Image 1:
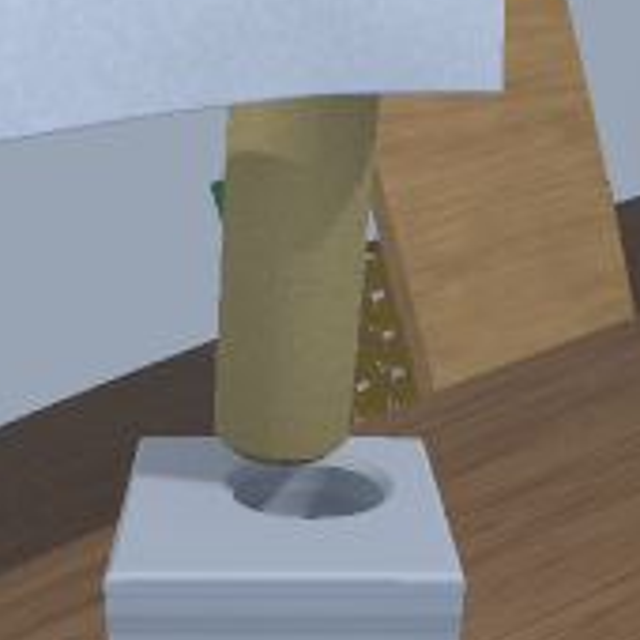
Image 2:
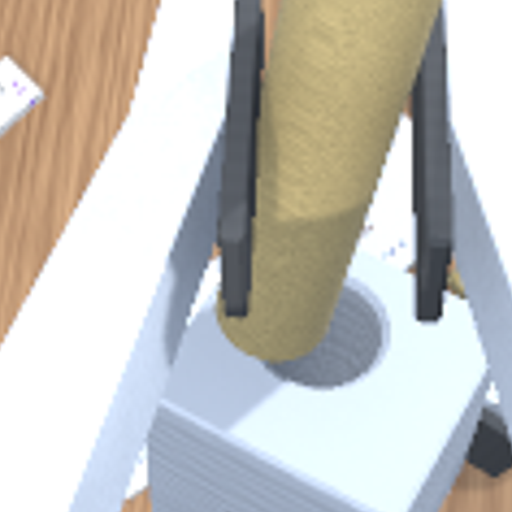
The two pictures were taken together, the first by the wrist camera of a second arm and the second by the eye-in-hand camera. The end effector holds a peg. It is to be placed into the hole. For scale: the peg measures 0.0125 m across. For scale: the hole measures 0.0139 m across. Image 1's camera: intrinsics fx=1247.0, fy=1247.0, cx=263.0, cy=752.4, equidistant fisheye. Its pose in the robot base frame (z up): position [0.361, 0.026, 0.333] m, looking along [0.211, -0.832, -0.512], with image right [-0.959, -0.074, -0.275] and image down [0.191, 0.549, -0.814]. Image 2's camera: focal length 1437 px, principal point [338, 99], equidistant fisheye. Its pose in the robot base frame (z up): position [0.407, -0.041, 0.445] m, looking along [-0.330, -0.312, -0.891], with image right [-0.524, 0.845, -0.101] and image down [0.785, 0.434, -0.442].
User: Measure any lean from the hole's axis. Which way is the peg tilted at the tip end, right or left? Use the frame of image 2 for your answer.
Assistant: Left
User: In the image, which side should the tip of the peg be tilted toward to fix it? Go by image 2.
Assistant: Right
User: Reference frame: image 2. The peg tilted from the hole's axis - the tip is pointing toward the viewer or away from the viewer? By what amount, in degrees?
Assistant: 1° toward
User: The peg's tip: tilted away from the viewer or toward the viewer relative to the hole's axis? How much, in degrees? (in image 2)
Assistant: 1° toward
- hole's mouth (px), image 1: [309, 483]
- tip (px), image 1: [280, 441]
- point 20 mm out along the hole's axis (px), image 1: [311, 271]
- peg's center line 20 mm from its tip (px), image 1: [294, 239]
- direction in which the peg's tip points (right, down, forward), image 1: [-0.05, 0.76, 0.65]
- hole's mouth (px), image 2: [320, 328]
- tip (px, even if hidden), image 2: [271, 316]
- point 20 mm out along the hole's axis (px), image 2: [332, 227]
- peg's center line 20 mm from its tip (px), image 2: [300, 213]
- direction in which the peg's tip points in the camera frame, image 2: [-0.18, 0.62, 0.76]
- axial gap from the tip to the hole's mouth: 2 mm
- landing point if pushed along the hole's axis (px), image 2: [270, 327]
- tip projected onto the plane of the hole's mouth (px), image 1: [280, 464]
